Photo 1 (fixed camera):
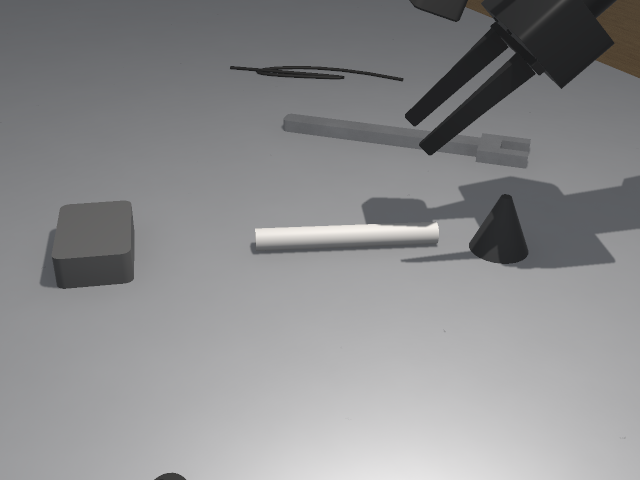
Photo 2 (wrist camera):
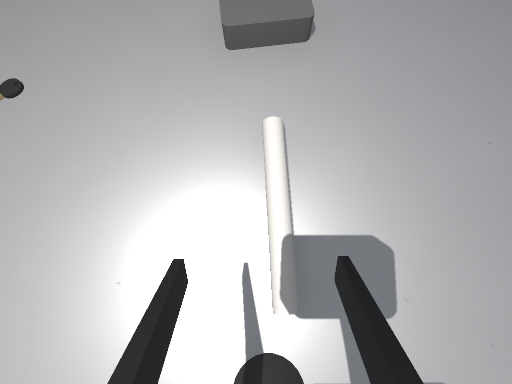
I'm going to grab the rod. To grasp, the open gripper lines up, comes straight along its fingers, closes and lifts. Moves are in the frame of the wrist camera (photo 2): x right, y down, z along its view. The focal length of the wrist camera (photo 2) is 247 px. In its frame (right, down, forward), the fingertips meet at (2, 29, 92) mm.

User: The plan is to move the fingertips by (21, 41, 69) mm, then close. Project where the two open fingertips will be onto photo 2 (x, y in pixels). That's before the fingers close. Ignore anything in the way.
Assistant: (248, 298) and (334, 297)

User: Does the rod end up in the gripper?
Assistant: No
